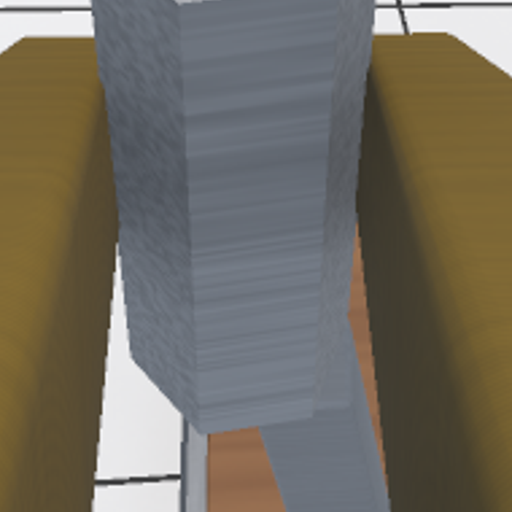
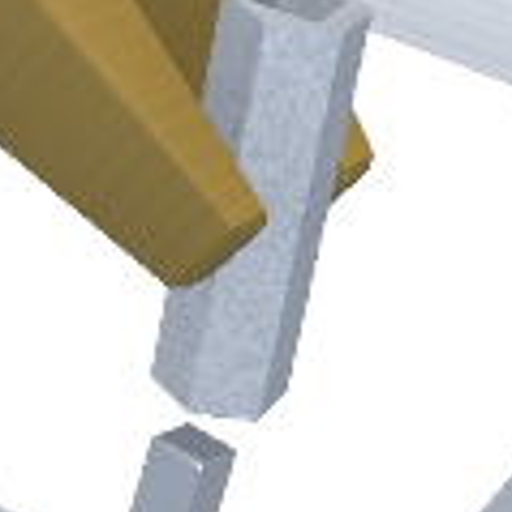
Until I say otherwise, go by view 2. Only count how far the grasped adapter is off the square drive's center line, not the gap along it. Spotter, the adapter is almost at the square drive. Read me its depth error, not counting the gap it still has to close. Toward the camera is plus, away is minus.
-3.2 mm
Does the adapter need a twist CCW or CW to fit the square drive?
It needs a 10° twist CW.
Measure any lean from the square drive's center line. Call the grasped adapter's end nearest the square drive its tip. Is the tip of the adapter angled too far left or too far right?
Too far right
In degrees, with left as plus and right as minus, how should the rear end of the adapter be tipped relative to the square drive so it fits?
-4°
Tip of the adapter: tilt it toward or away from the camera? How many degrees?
Toward, 7°
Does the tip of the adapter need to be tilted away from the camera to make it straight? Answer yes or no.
no
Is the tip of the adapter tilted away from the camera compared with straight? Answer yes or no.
yes
